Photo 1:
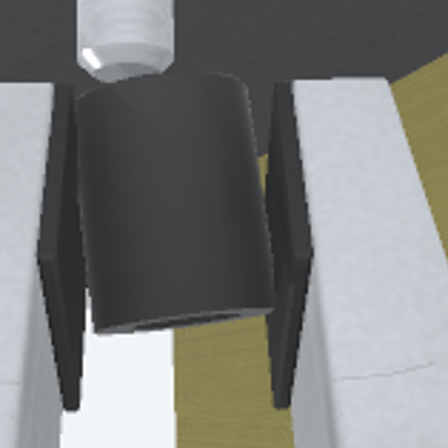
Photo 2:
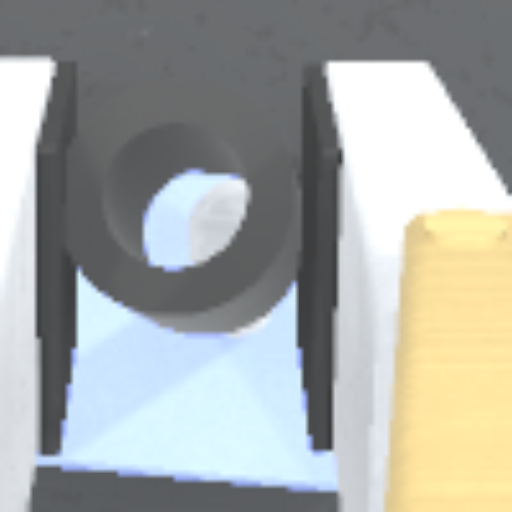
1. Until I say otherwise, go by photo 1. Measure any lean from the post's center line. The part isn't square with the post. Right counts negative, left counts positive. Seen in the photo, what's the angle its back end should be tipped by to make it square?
5°
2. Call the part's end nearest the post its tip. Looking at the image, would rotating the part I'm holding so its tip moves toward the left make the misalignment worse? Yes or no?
Yes
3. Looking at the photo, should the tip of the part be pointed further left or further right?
It should be pointed further right.
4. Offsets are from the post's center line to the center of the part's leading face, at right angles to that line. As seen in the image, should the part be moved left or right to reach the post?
Left
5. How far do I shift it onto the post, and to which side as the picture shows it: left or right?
2.9 mm to the left
